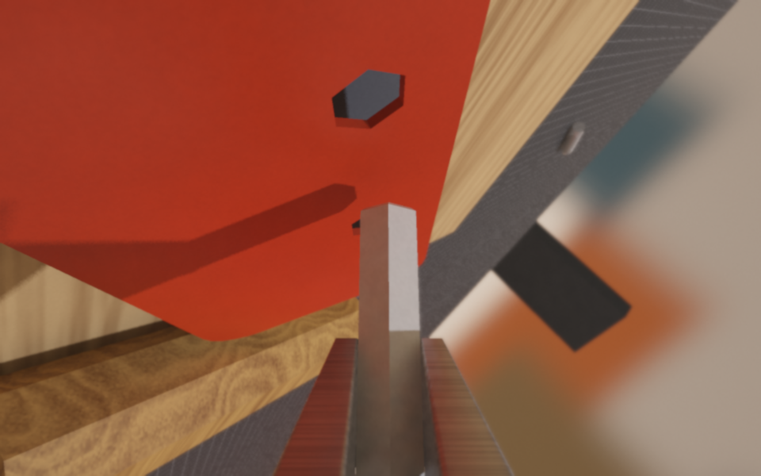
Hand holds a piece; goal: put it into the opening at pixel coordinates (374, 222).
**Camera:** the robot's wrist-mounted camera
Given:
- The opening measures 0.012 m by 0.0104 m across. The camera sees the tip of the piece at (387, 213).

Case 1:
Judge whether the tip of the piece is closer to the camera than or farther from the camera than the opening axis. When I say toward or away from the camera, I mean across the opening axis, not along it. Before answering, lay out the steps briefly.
Leading end at (387, 213), opening at (374, 222)
Gap along the axis ≈ 6.6 mm
Pushed straight in, it lands at (374, 183)
Its miss has a component of 35.3 px closer to the camera
Scale that way ≈ 2.17 px/mm
Offset = 35.3 / 2.17 = 16.3 mm
Final answer: Closer
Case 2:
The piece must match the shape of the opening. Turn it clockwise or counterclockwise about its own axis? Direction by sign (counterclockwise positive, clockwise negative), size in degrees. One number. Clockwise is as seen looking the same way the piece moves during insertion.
0
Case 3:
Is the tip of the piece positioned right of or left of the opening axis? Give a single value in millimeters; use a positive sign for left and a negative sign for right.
-3.1
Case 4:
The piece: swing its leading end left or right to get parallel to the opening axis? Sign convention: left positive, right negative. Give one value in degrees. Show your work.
Leading end at (387, 213)
30 mm back along its center line: (389, 390)
If it were straight, that would be at (458, 376)
The difference has a component of 69.5 px left
At about 6.46 px/mm, that's 69.5 / 6.46 = 10.8 mm
Its back end leans asin(10.8 / 30) = 21° that way, so its leading end points right
Final answer: 21
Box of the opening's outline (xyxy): [351, 208, 396, 235]
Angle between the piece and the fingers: 41°
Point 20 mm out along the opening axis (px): (409, 305)
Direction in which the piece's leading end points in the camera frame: [0.00, -0.93, 0.37]
